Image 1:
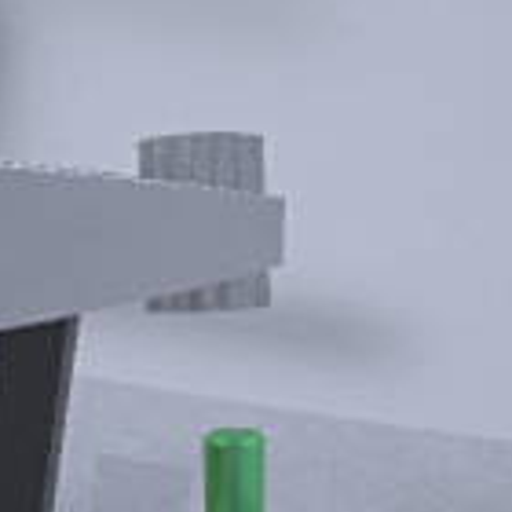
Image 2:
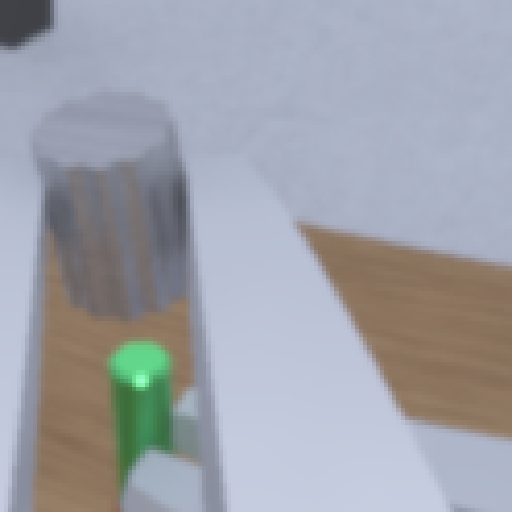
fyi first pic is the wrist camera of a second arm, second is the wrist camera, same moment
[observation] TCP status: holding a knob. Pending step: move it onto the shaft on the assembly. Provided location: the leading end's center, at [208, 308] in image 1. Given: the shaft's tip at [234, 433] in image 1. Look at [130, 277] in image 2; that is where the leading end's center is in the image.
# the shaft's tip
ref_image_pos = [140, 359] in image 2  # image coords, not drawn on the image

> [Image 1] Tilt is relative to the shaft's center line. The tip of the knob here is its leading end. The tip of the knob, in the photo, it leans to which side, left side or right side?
right
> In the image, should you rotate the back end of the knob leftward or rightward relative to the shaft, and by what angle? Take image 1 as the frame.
Rightward, 3°
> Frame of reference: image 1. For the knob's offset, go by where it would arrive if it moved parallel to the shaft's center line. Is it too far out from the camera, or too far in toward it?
Too far in toward the camera, 1 mm.
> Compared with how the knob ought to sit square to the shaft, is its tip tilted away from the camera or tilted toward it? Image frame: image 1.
Toward it
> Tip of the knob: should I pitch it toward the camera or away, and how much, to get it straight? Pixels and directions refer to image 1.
Away, 5°
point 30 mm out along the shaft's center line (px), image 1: [234, 211]
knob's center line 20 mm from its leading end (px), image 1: [200, 157]
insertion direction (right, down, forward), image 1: [0.00, 1.00, 0.03]
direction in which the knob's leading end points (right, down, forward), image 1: [0.05, 1.00, -0.05]
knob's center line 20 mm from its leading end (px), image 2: [105, 144]
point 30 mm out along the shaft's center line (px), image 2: [129, 177]
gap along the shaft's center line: 1.7 cm
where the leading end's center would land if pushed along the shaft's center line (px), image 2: [136, 377]
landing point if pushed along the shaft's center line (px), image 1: [208, 435]
